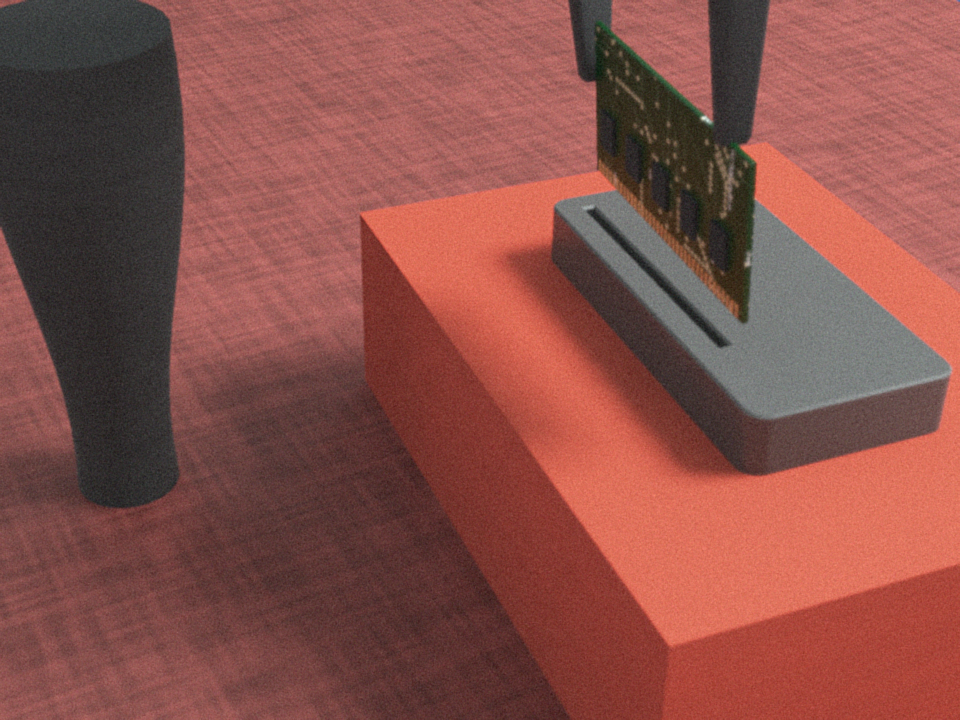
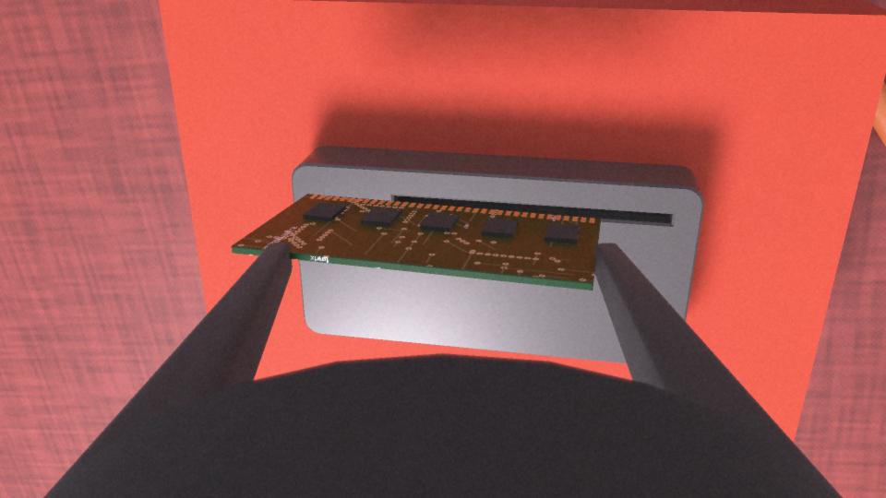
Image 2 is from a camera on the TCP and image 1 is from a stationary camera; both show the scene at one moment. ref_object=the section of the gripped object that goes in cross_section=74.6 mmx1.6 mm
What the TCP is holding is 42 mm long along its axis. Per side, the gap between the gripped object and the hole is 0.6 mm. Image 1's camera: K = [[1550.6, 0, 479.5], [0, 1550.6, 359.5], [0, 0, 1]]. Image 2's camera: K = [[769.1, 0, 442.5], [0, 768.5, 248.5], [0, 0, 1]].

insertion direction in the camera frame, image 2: [0.18, -0.43, 0.89]
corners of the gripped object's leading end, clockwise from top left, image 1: (599, 172), (605, 171), (744, 319), (738, 321)
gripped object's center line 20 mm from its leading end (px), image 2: (429, 233)
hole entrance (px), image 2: (528, 210)
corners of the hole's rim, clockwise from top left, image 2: (395, 196), (670, 214), (669, 224), (395, 205)
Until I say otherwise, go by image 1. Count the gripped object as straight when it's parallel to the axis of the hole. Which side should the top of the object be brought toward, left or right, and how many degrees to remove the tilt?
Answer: Right, 4°
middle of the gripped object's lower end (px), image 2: (448, 208)
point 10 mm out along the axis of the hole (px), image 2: (526, 224)
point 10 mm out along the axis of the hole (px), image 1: (654, 237)
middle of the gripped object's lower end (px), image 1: (666, 240)
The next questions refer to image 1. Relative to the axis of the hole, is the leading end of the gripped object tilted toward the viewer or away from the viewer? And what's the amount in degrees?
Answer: away, 5°
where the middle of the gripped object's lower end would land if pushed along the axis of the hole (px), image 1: (660, 311)
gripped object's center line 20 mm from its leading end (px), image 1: (668, 169)
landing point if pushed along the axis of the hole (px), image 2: (460, 180)
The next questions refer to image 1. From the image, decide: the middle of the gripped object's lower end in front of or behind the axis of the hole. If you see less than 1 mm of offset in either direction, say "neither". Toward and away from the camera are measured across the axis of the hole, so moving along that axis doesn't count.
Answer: in front
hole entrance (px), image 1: (651, 271)
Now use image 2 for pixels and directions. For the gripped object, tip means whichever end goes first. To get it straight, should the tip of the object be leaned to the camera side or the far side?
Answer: Lean it 5° to the camera side.
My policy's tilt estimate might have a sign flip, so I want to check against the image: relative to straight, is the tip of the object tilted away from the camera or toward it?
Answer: The tip is tilted away from the camera.
